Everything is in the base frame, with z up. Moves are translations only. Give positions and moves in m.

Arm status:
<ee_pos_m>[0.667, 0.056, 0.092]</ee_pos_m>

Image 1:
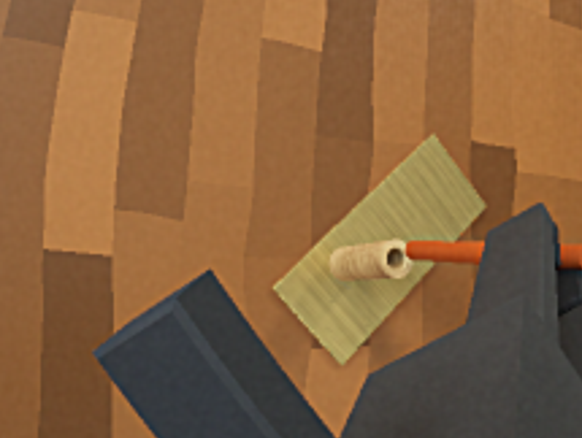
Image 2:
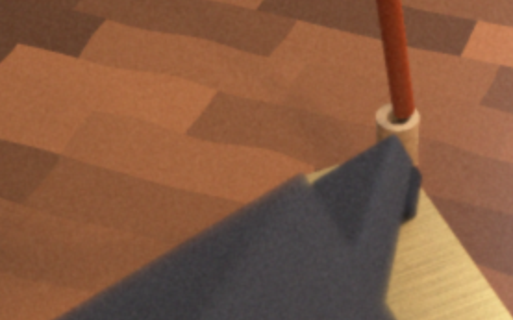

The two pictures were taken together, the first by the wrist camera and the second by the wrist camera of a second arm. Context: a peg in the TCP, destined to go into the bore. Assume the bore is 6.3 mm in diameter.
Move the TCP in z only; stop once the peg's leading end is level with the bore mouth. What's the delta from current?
[0.000, 0.000, -0.005]
